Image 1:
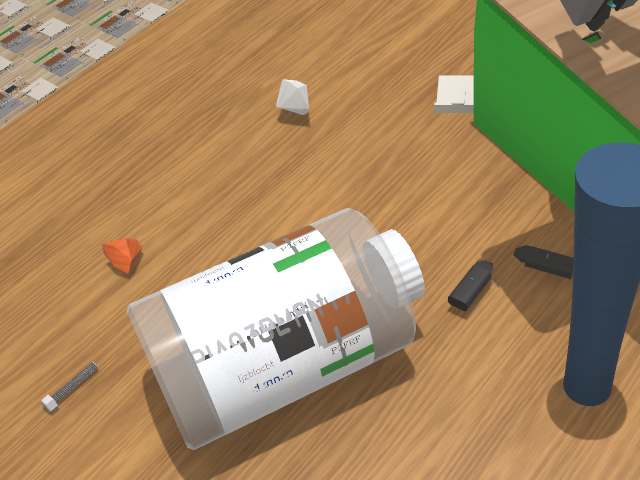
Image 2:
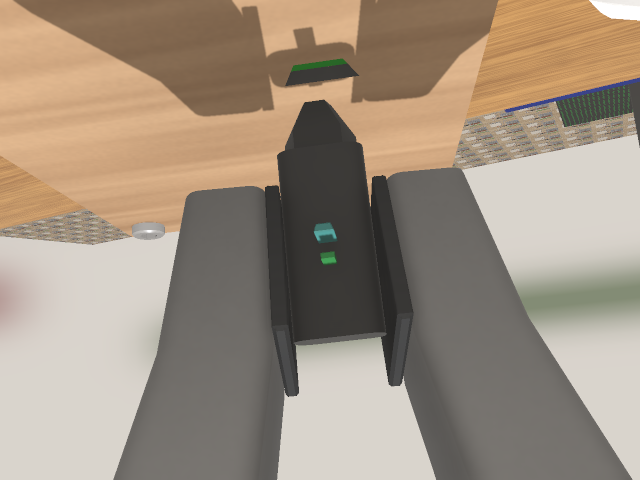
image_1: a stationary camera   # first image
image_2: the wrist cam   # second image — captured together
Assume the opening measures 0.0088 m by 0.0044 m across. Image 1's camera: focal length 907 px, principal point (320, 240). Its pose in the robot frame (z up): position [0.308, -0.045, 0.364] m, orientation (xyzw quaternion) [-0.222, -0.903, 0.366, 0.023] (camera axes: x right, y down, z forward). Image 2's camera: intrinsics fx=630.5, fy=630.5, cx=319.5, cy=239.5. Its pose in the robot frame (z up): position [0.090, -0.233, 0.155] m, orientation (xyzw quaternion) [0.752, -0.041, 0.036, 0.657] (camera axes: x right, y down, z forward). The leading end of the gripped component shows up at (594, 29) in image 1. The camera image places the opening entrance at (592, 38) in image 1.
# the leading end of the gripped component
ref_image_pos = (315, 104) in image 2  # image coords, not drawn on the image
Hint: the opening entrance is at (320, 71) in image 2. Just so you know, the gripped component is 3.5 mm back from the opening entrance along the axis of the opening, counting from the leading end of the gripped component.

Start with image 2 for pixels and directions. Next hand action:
Move the gripped component 1.0 mm to the right and 0.9 mm nearer to the camera. Then slide it straight in.
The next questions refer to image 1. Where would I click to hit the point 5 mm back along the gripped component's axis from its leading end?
(596, 20)
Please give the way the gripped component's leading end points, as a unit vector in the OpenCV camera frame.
[0.07, 0.60, 0.80]
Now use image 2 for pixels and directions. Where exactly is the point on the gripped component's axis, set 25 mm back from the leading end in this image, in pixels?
(338, 322)
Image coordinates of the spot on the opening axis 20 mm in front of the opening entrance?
(338, 240)
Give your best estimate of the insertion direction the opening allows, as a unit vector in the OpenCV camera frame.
[-0.10, -0.96, 0.25]
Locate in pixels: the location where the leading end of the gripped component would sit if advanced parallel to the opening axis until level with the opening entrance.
(312, 76)
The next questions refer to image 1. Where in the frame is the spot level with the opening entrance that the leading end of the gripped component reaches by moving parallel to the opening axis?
(593, 36)
